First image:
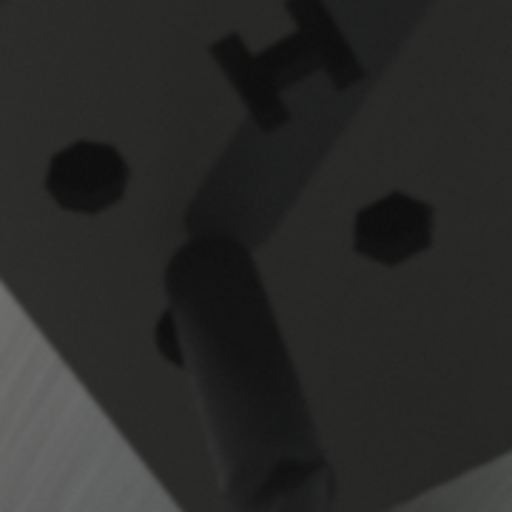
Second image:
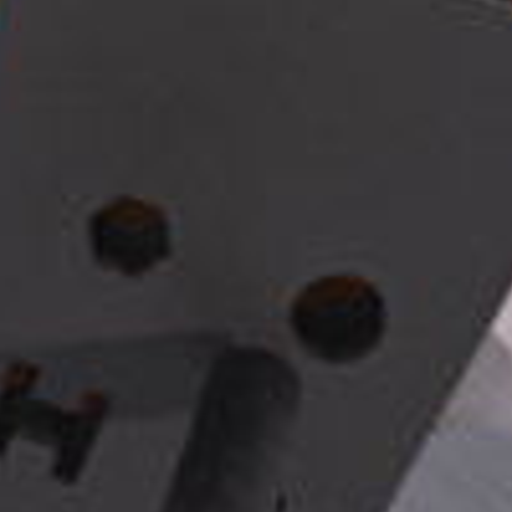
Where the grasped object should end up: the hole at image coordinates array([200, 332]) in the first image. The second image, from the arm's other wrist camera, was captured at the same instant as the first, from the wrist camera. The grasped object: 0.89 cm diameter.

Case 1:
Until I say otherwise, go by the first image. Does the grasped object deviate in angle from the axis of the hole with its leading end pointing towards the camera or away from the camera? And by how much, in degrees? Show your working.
If it were straight, the grasped object would be seen about 34° from end-on
It's seen about 24° from end-on
Its tail end leans 34 - 24 = 10° towards the camera, so its leading end points away from the camera
So: 10° away
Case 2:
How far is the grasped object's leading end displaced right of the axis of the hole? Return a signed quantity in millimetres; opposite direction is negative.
1.7
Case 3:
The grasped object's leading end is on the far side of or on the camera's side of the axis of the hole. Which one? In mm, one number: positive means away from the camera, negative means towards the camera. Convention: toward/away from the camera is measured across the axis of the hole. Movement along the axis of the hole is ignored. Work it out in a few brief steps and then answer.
The first image: leading end at [209, 274], hole at [200, 332]
The second image: leading end at [254, 384], hole at [338, 319]
Let g be the gap along the axis, d the offset away from the first image's camera, and s the offset to the right in the first image
s ≈ 1.7 mm
In the first image it looks -5.4 mm out along the axis: 0.58 g + 0.81 d - 0.01 s = -5.4
In the second image it looks 4.2 mm out along the axis: 0.38 g - 0.45 d - 0.81 s = 4.2
Solving: g = 3.7 mm, d = -9.3 mm
So: -9.3
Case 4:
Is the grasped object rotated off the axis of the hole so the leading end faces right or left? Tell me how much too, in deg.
4° left
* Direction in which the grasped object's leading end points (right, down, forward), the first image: [-0.03, -0.54, 0.84]
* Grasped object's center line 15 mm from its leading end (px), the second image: [231, 463]
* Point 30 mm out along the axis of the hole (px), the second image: [373, 459]
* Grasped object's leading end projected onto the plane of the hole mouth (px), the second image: [253, 368]
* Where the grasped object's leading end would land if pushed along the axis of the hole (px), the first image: [205, 252]
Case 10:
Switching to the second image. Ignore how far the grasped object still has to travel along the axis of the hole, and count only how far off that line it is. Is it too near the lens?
No
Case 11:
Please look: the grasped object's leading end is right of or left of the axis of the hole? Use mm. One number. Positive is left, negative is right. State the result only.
8.7
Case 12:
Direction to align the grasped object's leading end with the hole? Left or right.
Right
